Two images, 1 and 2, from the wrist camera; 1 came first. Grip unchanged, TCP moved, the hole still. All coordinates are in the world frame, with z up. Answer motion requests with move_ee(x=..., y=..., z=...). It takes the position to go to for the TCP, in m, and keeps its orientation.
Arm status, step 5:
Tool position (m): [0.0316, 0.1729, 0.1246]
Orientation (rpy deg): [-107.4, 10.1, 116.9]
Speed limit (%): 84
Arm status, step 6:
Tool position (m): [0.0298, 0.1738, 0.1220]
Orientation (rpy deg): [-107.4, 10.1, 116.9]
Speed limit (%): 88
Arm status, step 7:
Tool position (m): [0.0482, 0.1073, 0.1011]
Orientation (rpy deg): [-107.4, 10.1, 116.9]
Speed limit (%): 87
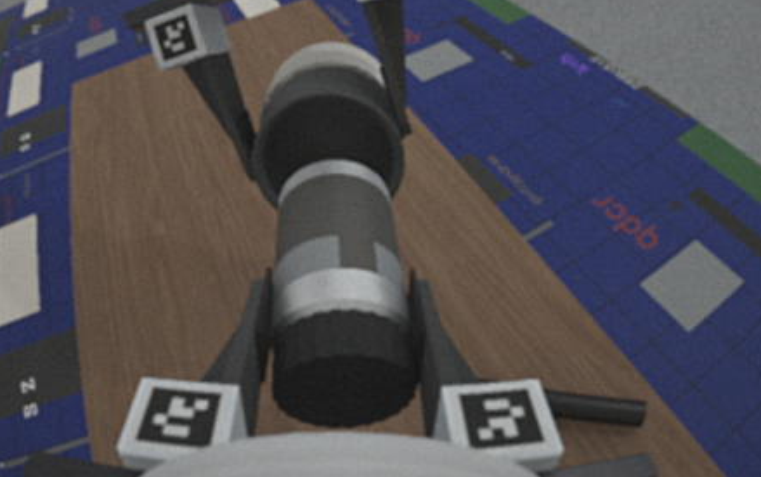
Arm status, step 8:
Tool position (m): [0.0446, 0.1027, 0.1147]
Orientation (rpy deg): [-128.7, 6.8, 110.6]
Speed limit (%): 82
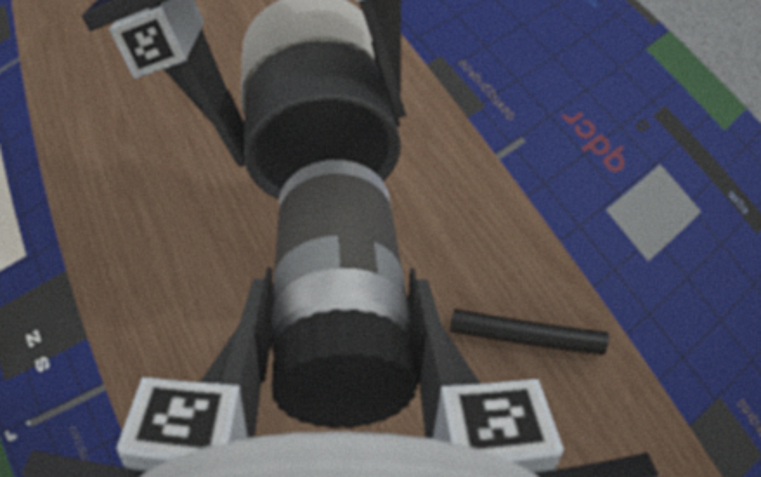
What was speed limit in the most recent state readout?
82%

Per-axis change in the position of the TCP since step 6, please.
[0.0148, -0.0711, -0.0073]
